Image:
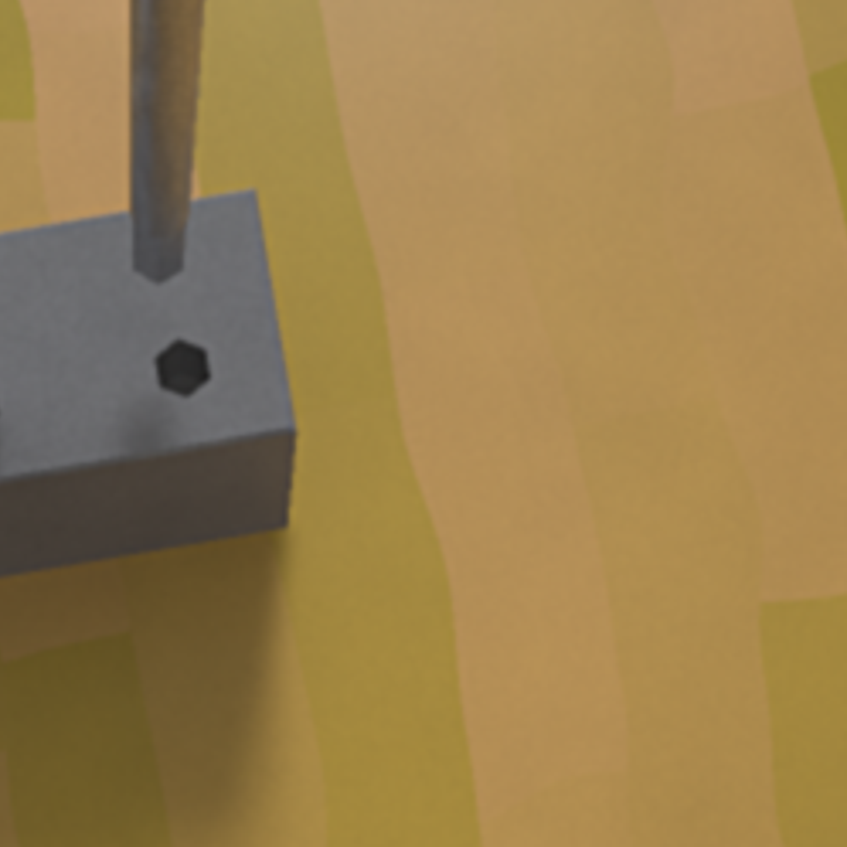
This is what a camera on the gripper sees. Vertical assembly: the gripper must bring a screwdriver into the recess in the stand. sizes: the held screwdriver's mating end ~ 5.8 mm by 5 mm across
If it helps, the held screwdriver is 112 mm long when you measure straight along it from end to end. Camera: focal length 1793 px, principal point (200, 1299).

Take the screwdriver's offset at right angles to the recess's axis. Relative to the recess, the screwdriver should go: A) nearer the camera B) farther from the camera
A
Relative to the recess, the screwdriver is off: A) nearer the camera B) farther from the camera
B
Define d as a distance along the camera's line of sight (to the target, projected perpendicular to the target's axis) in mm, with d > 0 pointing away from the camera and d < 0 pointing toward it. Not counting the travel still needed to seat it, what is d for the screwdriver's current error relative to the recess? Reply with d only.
7.3
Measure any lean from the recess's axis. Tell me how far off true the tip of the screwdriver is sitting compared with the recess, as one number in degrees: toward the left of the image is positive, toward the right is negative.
3°
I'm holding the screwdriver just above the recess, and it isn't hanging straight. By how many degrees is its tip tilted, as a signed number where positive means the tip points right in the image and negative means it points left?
-3°
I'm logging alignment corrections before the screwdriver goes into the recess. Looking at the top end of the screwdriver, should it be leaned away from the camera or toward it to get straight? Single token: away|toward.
away
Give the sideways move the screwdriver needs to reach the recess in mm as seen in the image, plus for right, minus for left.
+2.0 mm
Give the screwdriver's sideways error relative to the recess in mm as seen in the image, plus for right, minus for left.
-2.0 mm
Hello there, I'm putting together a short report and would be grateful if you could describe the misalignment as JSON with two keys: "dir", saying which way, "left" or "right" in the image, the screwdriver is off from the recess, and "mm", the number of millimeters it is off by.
{"dir": "left", "mm": 2.0}
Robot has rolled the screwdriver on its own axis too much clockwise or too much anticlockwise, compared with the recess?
clockwise
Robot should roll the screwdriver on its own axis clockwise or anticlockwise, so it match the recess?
anticlockwise
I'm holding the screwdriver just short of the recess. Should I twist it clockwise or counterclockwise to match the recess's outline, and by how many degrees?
Counterclockwise, 10 degrees.
